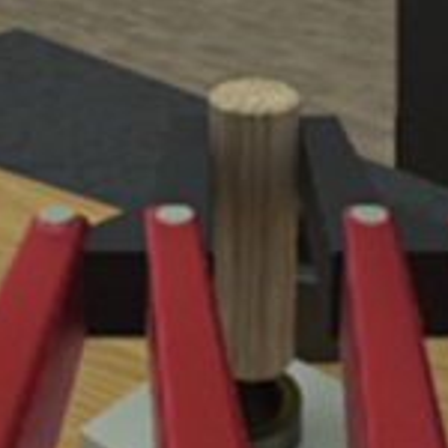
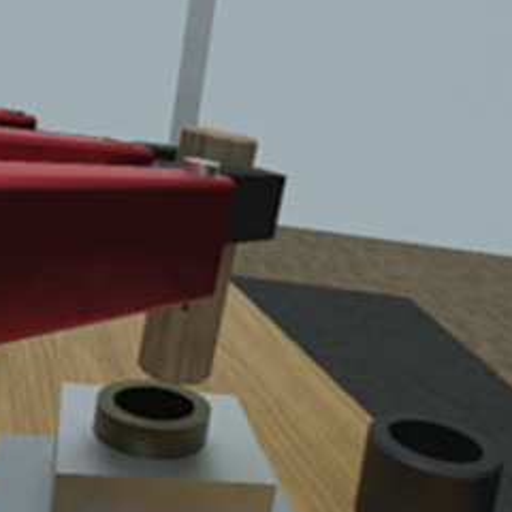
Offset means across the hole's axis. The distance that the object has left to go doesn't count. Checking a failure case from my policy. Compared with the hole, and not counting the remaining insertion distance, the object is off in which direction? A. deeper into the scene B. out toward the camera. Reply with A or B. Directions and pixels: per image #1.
A

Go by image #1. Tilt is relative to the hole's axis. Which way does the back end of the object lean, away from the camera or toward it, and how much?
Away from the camera, 2 degrees.

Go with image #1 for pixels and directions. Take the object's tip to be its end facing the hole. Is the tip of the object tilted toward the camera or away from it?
toward

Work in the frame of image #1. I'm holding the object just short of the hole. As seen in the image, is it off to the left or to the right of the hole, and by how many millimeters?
To the right, 2.8 mm

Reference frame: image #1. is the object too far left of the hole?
no

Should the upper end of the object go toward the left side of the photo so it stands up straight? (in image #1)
Yes

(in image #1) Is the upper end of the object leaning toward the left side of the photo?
No

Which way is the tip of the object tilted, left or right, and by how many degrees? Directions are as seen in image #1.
Left, 2 degrees
